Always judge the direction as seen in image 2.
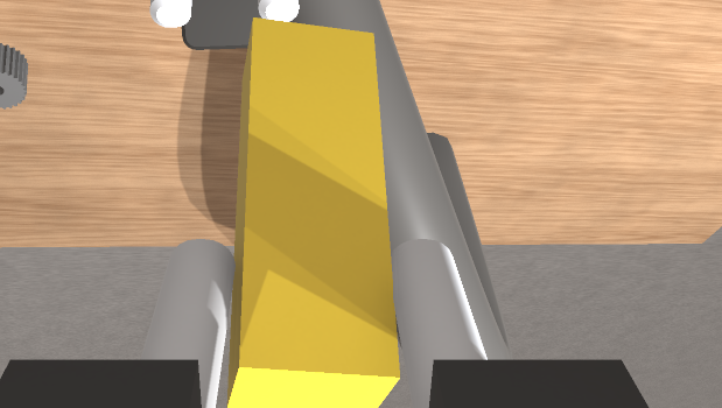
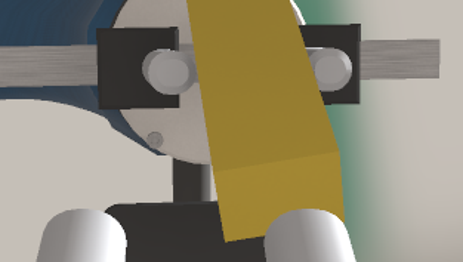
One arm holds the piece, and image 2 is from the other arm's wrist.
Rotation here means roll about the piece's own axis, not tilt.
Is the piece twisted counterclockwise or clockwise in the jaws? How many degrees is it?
Counterclockwise, 10°
